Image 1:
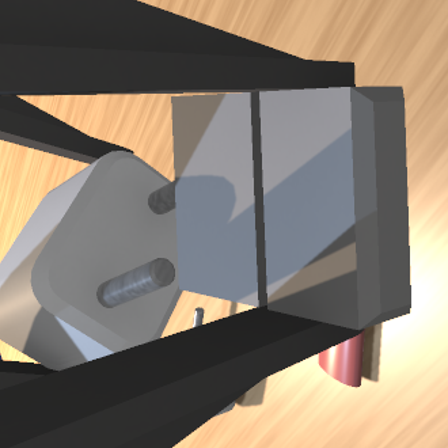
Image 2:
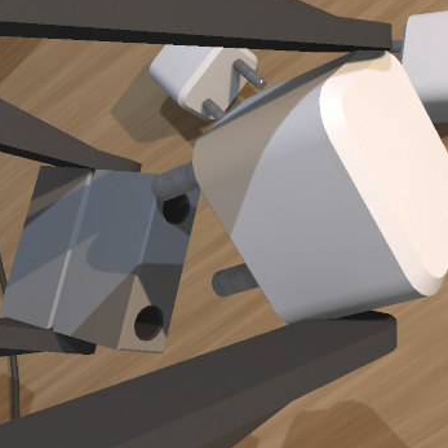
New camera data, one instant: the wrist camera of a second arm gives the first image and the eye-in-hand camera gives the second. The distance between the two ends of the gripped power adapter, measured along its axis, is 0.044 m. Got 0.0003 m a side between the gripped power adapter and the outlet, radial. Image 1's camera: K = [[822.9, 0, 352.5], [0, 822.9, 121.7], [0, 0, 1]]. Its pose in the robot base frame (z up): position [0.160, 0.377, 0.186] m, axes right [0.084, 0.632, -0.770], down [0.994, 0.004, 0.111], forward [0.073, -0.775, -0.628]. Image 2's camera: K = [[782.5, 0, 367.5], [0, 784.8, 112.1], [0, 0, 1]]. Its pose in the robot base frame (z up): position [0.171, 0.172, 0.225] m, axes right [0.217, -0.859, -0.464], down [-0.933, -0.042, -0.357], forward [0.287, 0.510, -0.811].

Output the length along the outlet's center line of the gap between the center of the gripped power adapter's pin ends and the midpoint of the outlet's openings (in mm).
4.1 mm
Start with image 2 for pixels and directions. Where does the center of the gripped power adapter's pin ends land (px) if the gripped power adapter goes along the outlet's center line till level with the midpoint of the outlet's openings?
[174, 235]
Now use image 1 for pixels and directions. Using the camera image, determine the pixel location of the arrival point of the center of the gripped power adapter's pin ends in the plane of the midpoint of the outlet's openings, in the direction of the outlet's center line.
[205, 222]
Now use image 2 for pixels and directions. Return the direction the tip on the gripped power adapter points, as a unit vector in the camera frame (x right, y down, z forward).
[-0.81, 0.32, 0.50]
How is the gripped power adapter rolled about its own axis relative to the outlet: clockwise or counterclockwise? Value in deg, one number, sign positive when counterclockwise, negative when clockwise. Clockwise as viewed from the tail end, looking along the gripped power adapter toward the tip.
43
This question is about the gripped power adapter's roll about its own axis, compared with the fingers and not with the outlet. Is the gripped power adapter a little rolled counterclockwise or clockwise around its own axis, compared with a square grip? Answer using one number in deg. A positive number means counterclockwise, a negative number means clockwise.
23
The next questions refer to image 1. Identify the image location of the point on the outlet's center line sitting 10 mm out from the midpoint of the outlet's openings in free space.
[162, 186]
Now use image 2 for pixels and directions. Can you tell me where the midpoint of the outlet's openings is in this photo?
[163, 264]
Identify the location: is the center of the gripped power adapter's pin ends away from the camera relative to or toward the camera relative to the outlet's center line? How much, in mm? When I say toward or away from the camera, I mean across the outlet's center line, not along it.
away, 1.0 mm
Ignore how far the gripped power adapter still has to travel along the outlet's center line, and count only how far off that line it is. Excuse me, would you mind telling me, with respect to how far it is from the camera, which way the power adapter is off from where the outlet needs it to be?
Too far from the camera
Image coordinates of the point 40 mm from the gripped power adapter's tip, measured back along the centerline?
[390, 168]
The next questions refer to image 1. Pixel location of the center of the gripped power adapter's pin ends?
[189, 220]
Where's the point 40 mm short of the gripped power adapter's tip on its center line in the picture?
[74, 275]
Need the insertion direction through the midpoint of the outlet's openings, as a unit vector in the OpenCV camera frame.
[0.72, -0.01, -0.69]
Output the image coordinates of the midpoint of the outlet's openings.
[199, 189]
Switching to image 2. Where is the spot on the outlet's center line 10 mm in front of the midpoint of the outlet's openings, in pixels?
[203, 271]
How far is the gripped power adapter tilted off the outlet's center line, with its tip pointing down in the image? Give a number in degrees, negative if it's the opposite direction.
19
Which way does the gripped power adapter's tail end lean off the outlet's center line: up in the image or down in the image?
up
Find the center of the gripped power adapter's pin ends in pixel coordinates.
[189, 237]
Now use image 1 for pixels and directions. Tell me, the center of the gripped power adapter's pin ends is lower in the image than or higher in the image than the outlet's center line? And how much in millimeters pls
lower, 4.8 mm
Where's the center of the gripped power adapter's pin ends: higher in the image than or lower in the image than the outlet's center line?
lower
